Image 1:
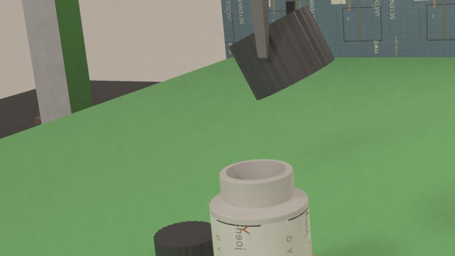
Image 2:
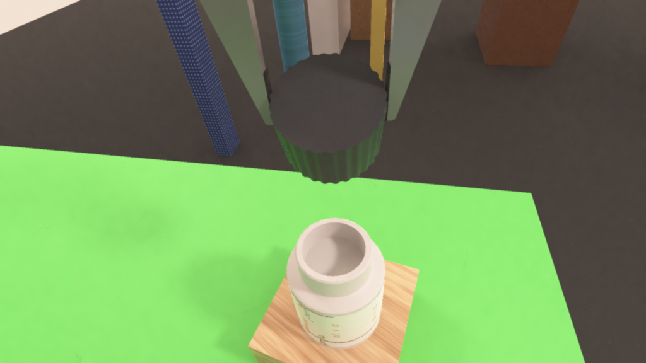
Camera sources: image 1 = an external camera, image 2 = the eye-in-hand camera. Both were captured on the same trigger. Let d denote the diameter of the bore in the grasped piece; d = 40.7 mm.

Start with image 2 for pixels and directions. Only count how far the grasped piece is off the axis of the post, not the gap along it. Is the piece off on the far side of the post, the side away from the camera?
Yes
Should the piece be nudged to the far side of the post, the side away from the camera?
No
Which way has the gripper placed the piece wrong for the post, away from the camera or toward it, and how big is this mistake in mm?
Away from the camera, 25.7 mm.
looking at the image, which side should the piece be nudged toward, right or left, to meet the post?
left
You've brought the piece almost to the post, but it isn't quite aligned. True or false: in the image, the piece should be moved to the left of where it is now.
True
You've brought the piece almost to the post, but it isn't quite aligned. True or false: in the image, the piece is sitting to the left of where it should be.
False
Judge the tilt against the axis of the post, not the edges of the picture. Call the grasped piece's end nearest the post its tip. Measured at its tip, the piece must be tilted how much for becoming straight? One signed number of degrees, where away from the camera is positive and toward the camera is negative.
-24°
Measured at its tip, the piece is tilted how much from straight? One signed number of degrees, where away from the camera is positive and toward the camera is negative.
+24°
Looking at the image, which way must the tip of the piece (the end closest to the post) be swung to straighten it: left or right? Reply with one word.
left
